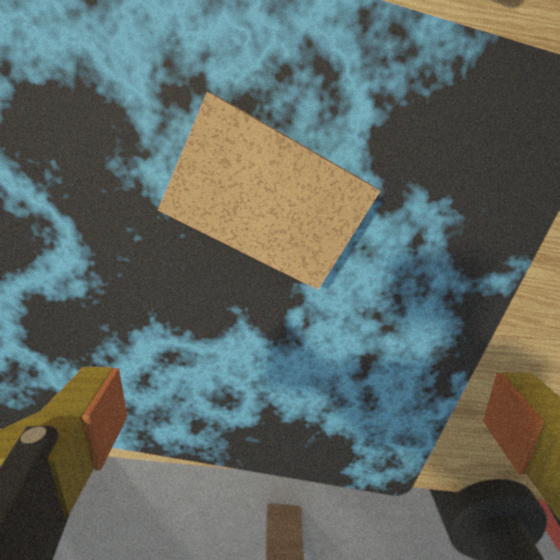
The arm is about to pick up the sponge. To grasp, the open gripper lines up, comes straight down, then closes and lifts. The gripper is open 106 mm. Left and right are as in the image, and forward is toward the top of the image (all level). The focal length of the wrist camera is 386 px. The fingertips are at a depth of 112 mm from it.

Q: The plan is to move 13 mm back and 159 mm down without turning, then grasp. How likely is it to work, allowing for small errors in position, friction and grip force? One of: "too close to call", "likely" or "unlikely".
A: unlikely

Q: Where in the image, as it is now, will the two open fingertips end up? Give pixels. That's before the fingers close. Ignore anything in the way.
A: [212, 254] and [367, 256]

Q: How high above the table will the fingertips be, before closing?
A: 8 mm
